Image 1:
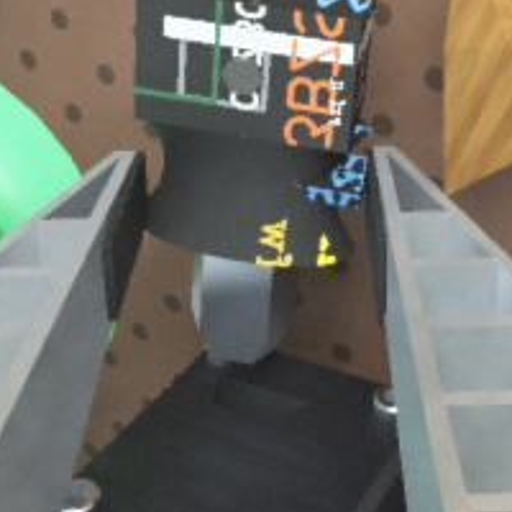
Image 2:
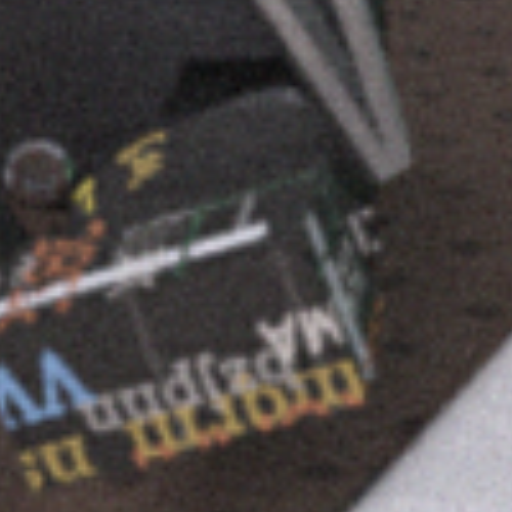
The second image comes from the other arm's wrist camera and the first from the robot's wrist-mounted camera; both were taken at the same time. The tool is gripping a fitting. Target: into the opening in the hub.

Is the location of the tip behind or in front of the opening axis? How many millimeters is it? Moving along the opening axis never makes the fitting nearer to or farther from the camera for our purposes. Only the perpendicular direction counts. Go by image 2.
in front, 0.2 mm
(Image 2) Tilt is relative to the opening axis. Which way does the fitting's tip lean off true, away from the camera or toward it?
Toward
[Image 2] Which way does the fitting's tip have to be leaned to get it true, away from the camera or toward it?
Away
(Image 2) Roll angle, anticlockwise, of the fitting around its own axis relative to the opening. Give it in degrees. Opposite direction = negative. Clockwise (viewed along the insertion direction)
+19
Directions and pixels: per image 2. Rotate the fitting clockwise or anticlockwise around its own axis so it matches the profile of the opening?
clockwise
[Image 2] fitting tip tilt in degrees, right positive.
8
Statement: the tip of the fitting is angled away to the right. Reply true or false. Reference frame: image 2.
true
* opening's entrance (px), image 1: (251, 400)
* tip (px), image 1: (235, 353)
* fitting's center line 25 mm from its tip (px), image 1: (245, 211)
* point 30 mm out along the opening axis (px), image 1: (237, 229)
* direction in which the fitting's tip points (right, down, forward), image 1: [-0.10, 0.91, 0.41]
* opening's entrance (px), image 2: (236, 87)
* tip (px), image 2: (257, 110)
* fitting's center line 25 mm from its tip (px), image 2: (223, 206)
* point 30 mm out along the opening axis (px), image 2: (237, 188)
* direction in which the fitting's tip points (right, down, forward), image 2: [0.14, -0.29, 0.95]
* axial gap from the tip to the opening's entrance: 8.1 mm
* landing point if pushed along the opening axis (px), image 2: (256, 85)
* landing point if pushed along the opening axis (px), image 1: (239, 397)
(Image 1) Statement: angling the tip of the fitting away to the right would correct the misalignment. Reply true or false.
true
